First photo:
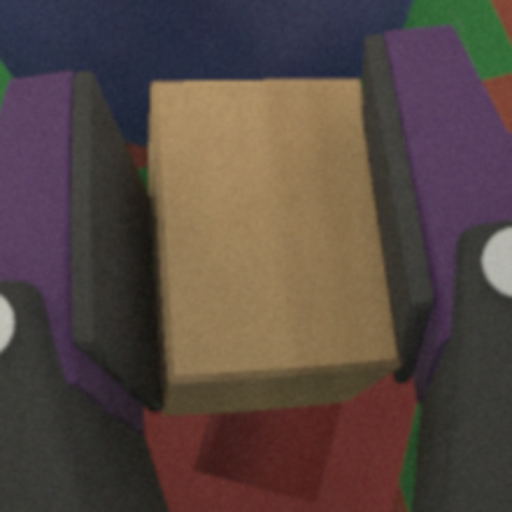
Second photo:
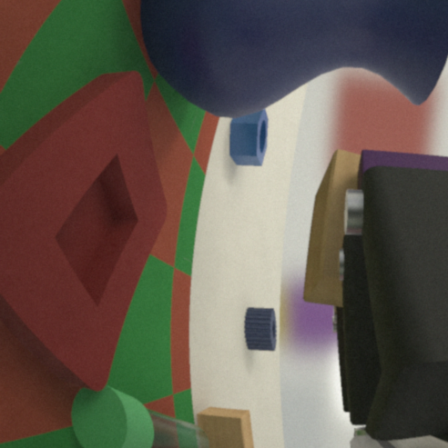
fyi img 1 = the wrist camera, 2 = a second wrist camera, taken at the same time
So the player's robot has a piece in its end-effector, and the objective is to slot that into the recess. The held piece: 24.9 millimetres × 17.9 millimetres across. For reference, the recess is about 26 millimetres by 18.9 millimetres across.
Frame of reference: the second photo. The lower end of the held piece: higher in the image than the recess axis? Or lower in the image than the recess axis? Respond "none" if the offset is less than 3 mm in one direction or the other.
none
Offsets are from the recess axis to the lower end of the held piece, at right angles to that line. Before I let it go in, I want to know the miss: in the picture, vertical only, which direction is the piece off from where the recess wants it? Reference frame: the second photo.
Up
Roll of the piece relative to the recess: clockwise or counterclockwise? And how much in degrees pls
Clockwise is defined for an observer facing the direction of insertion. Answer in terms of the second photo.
counterclockwise, 21°
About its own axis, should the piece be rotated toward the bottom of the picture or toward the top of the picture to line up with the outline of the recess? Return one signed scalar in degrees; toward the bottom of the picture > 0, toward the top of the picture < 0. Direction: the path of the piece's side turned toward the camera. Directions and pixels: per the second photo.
-21
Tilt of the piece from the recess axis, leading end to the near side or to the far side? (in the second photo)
near side
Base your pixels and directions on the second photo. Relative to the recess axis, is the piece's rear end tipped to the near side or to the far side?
far side
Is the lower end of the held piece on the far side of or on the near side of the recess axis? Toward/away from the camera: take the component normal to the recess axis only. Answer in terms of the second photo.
far side
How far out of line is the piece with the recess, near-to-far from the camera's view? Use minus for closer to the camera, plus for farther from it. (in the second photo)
+1.7 mm
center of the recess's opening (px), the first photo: (276, 405)
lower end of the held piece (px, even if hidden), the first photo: (243, 287)
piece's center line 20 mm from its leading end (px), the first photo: (271, 220)
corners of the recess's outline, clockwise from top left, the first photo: (240, 311), (358, 339), (316, 503), (193, 470)
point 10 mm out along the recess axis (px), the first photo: (271, 391)
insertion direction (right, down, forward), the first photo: [0.02, 0.48, 0.88]
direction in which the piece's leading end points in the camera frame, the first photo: [-0.20, 0.42, 0.88]
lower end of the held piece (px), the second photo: (316, 227)
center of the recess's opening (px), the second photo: (103, 227)
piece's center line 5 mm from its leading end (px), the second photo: (341, 232)
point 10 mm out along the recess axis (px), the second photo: (139, 230)
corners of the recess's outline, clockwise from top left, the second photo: (117, 153), (138, 220), (97, 307), (54, 237)
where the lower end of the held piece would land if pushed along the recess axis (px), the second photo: (107, 216)
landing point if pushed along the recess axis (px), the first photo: (278, 387)
